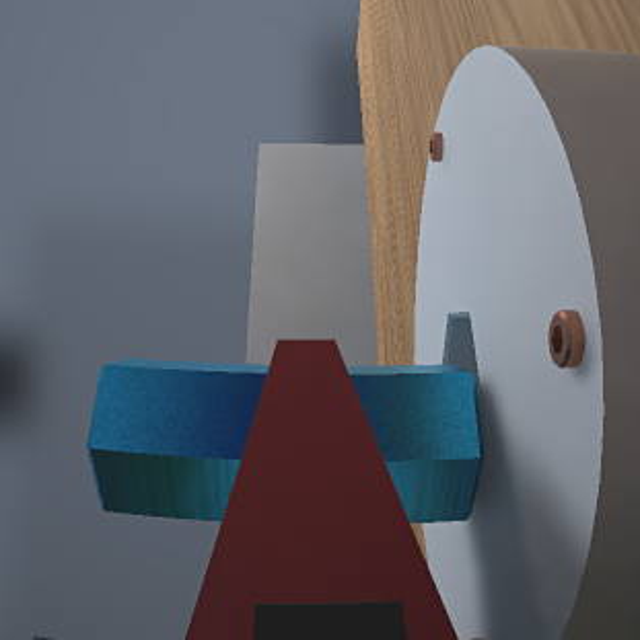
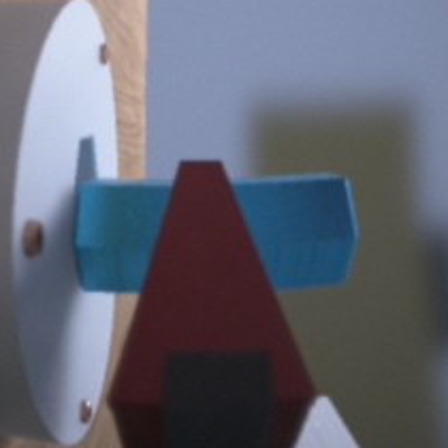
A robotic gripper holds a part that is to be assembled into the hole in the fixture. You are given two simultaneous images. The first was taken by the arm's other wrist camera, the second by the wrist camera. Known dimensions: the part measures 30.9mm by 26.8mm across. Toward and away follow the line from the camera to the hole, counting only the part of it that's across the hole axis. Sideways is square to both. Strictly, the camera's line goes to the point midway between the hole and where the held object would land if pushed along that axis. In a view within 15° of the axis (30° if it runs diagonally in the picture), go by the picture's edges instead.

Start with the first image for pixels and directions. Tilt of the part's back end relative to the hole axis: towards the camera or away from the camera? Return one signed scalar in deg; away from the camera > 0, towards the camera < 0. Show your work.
If it were straight, the part would be seen about 77° from end-on
It's seen about 77° from end-on
Its back end leans 77 - 77 = 0°
Answer: 0

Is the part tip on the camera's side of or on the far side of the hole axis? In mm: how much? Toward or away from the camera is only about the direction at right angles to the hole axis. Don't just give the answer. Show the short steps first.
The first image: tip at [464, 439], hole at [458, 392]
The second image: tip at [84, 232], hole at [87, 193]
Let g be the gap along the axis, d the offset away from the first image's camera, and s the offset downward in the first image
s ≈ 9.2 mm
In the first image it looks -1.1 mm out along the axis: 0.97 g + 0.23 d - 0.01 s = -1.1
In the second image it looks 9.9 mm across the axis (down is positive): -0.97 d - 0.22 s = 9.9
Solving: g = 1.9 mm, d = -12.3 mm
Answer: camera's side, 12.3 mm

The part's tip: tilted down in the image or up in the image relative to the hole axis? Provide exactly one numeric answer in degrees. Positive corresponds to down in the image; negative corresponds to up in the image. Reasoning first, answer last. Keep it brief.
Tip at [464, 439]
50 mm back along its center line: [186, 437]
If it were straight, that would be at [186, 439]
The difference has a component of 1.8 px up in the image
At about 5.39 px/mm, that's 1.8 / 5.39 = 0.3 mm
Its back end leans asin(0.3 / 50) = 0° that way
Answer: 0

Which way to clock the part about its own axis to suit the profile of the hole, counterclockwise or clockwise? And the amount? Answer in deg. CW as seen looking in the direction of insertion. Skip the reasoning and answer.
counterclockwise, 1 degree
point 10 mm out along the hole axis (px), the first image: [409, 394]
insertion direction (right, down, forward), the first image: [1.00, 0.01, -0.01]
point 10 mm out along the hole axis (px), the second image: [123, 195]
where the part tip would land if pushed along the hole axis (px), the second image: [77, 232]
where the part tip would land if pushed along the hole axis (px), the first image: [474, 438]
